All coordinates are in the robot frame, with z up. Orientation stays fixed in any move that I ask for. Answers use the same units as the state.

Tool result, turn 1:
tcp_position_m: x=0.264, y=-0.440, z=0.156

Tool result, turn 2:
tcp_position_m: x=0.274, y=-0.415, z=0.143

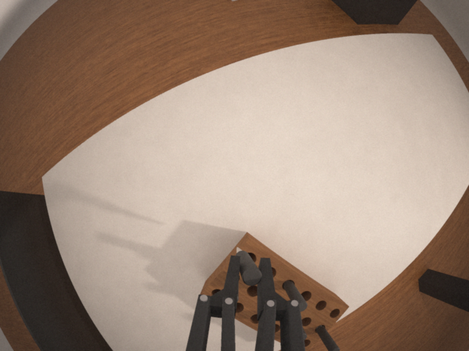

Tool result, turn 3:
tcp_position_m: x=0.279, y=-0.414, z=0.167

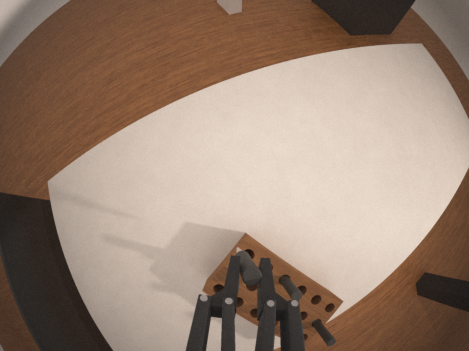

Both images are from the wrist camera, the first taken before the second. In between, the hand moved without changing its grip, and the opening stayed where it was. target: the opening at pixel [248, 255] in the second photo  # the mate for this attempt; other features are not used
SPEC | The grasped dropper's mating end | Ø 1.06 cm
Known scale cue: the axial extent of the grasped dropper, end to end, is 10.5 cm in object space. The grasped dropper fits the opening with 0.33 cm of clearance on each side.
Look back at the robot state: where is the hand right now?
x=0.279, y=-0.414, z=0.167
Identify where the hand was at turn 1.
x=0.264, y=-0.440, z=0.156
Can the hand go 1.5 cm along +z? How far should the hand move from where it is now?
x=0.000, y=0.000, z=0.015
